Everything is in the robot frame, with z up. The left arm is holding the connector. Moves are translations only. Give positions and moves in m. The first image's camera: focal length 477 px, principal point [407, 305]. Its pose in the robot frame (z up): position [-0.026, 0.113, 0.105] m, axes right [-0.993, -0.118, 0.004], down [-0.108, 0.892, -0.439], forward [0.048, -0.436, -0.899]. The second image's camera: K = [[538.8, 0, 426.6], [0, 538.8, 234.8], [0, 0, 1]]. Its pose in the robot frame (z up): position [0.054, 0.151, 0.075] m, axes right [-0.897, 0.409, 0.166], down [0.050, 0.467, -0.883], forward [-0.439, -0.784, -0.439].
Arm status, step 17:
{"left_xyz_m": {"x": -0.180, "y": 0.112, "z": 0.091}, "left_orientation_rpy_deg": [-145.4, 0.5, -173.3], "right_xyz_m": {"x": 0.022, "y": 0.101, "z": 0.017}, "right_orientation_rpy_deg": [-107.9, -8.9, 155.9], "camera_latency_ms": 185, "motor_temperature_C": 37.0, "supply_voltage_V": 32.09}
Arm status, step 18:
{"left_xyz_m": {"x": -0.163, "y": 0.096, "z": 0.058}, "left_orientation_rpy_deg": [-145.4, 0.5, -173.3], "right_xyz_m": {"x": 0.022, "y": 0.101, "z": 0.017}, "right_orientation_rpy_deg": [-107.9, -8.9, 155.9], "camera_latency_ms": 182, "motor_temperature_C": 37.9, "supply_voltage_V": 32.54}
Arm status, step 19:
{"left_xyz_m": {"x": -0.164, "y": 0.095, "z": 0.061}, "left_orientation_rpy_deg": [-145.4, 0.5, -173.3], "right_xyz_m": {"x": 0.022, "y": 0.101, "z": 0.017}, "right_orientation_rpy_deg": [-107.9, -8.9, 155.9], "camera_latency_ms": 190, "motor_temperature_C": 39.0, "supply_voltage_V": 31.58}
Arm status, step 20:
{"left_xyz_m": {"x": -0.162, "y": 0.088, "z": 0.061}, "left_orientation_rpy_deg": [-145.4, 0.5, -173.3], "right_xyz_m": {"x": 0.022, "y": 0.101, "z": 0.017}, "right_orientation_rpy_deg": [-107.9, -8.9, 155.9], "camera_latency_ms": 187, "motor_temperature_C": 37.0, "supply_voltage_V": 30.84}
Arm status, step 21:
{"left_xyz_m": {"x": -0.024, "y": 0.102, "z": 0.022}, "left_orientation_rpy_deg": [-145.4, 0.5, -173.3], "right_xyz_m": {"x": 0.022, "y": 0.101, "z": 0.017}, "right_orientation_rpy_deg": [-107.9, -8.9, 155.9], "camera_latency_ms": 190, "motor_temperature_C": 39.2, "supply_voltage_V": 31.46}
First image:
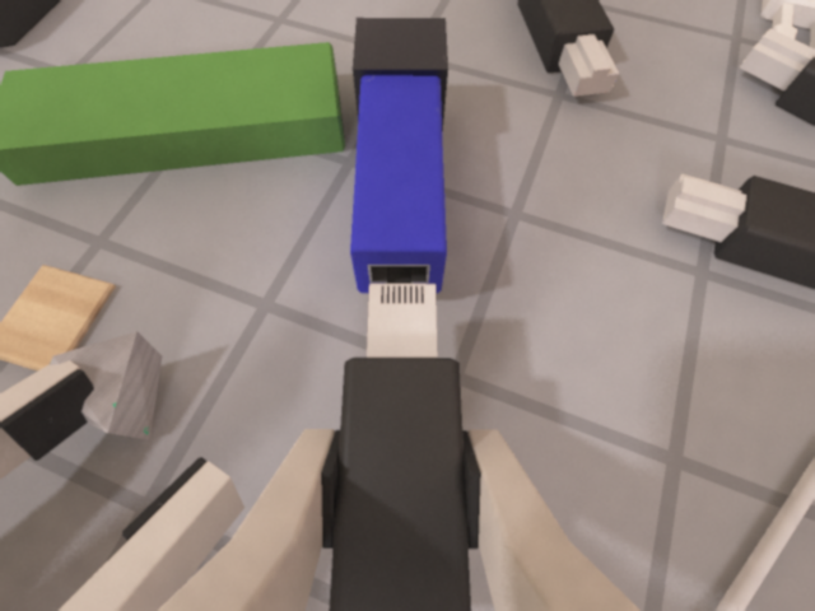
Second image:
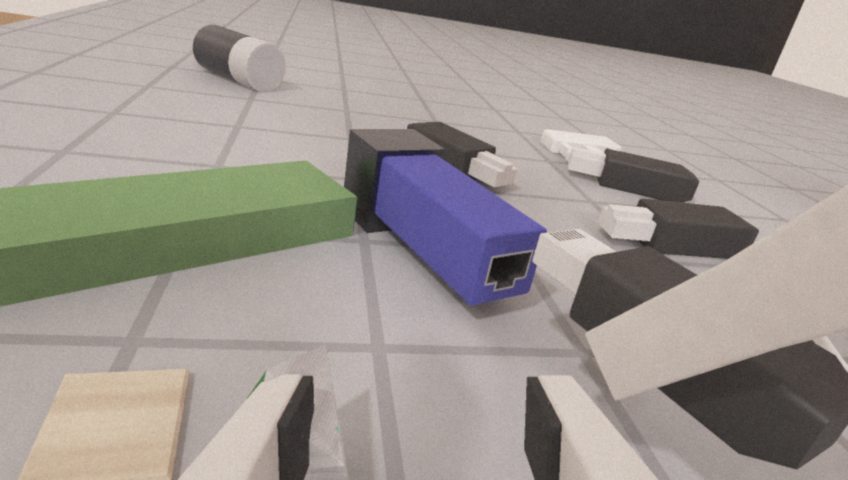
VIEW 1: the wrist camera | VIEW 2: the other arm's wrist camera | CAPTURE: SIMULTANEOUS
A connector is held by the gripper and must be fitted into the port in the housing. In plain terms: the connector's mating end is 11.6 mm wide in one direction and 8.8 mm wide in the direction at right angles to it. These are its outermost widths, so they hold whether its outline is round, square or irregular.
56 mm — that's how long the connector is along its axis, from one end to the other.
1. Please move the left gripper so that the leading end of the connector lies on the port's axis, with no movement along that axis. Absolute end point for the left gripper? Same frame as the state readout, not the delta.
{"x": -0.023, "y": 0.102, "z": 0.010}

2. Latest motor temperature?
39.2 C
